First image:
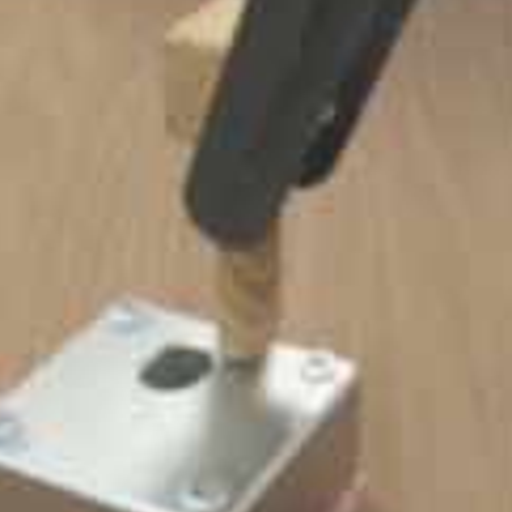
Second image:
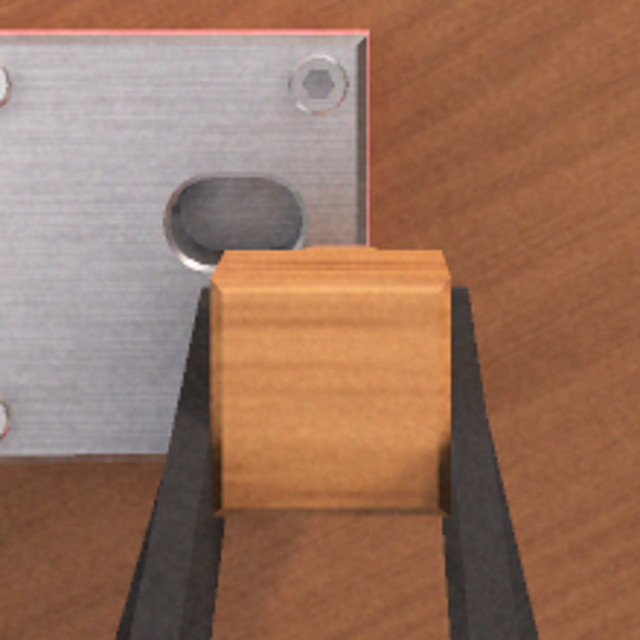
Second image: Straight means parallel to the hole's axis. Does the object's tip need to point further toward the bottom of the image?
Yes
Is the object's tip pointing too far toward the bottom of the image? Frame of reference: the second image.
No
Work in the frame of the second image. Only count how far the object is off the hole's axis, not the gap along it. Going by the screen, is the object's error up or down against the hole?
The error is down on the screen.
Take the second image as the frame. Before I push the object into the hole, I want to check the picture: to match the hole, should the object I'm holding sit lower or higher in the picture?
higher
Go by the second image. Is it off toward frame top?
No
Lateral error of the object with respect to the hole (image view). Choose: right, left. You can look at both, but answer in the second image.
Right
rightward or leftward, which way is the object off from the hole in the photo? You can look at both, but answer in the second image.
rightward
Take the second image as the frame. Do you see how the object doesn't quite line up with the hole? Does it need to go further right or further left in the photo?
It needs to go further left.
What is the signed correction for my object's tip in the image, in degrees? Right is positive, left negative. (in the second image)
-2°
